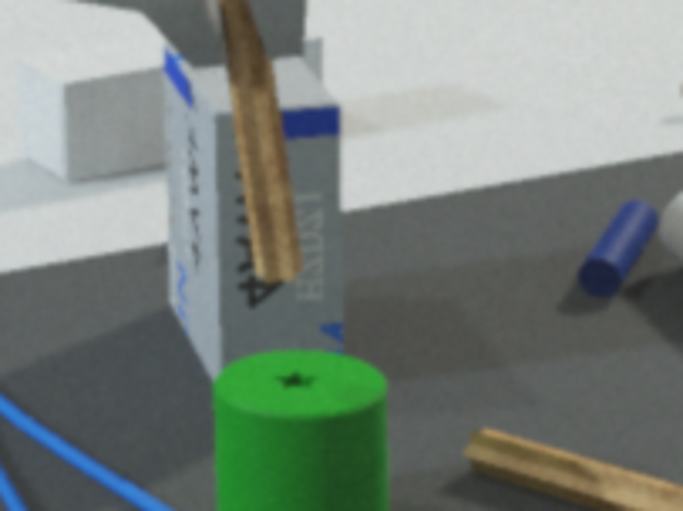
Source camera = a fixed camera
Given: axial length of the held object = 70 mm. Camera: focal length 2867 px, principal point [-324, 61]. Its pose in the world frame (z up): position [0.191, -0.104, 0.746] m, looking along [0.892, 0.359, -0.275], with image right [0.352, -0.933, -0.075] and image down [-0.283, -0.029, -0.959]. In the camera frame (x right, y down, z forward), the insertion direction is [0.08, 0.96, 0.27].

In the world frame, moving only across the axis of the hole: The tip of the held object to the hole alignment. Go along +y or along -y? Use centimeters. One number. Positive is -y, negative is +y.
0.2
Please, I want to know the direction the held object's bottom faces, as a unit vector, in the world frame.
[0.01, -0.12, -0.99]
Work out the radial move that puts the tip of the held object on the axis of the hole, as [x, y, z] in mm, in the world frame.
[1.6, -2.5, 0.0]
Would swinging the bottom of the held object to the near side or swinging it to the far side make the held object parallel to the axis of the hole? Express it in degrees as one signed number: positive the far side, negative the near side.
1
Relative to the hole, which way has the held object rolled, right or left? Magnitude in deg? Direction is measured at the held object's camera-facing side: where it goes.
Can't tell exactly from this view: probably between 12° left and 21° right. I'd look again from closer, or from another side.
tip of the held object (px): [280, 275]
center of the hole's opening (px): [297, 380]
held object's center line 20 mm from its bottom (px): [264, 170]
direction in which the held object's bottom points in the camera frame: [0.19, 0.95, 0.24]
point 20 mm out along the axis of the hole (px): [295, 277]
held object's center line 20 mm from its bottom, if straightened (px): [278, 170]
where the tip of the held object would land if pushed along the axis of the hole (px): [282, 382]
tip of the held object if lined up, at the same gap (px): [295, 272]
